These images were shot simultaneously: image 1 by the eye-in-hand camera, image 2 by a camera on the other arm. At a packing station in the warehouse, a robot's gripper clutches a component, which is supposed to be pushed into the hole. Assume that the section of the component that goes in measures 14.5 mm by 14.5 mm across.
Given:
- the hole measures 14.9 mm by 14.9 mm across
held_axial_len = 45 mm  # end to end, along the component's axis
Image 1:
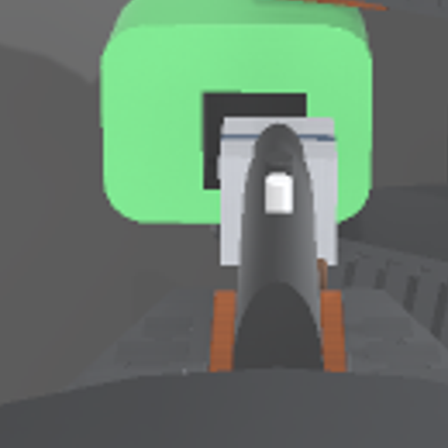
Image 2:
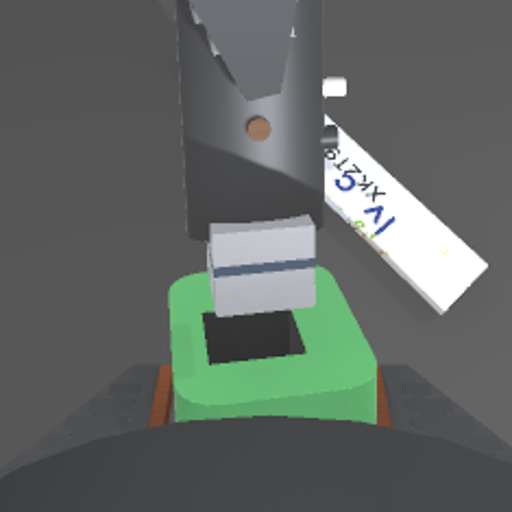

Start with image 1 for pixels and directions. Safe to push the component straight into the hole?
Not yet. Move the component 3.4 mm left and 1.0 mm to the far side. Then push it straight in.

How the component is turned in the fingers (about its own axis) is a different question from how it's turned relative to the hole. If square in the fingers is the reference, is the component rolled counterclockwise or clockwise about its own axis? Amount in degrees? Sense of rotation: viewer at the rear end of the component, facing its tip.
0°
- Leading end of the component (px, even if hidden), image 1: [278, 165]
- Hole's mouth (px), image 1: [254, 141]
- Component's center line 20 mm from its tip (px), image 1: [278, 242]
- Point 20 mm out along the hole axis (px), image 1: [251, 210]
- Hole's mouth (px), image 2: [251, 331]
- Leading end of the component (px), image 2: [258, 288]
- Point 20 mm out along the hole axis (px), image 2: [247, 214]
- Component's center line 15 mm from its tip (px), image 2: [256, 195]
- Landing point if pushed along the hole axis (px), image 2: [260, 343]
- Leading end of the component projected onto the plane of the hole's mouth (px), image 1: [278, 135]
